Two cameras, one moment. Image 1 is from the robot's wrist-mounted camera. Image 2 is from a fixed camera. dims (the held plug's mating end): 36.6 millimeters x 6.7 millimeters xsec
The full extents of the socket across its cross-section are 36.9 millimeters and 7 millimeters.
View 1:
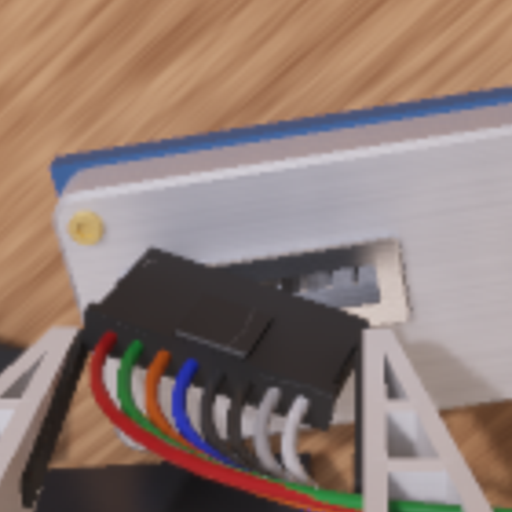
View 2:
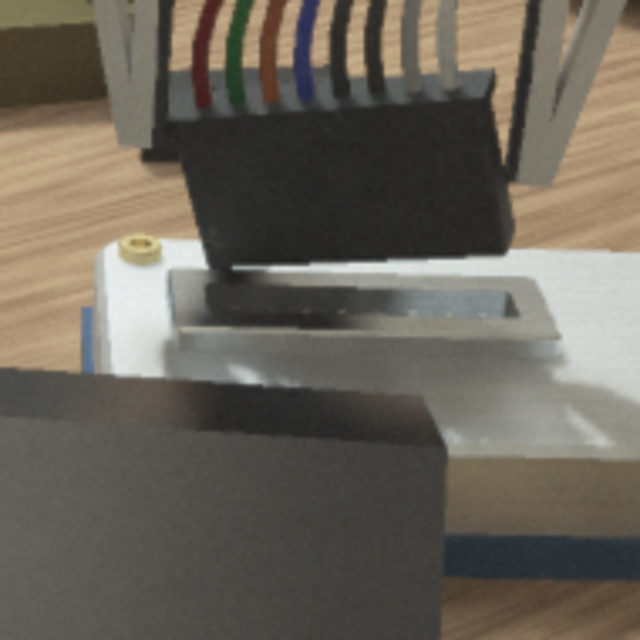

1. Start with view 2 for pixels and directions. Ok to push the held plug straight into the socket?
No. Swing the held plug's back end 16° right and 4° away from the camera, pivoting on its leading end. Turn it 21° counterclockwise, as seen from its back end. Move the held plug 0.9 mm right and 2.9 mm toward the camera. Then push it straight in.
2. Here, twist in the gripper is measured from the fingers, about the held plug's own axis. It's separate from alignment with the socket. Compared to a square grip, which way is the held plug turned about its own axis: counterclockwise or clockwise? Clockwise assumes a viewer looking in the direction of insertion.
Clockwise
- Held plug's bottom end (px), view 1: [256, 299]
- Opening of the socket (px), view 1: [264, 300]
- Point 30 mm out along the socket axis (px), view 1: [250, 398]
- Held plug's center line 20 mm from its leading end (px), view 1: [207, 367]
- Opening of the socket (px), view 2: [361, 301]
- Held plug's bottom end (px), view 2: [359, 249]
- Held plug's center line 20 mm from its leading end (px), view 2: [325, 100]
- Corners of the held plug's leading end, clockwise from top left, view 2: [221, 242], [517, 227], [507, 258], [206, 271]
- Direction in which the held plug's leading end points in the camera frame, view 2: [0.25, 0.87, 0.43]
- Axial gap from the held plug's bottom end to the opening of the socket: 5.2 mm
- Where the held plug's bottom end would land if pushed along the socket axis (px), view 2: [354, 288]
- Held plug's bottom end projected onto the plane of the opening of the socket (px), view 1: [258, 284]
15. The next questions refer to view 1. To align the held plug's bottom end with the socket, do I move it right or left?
Right
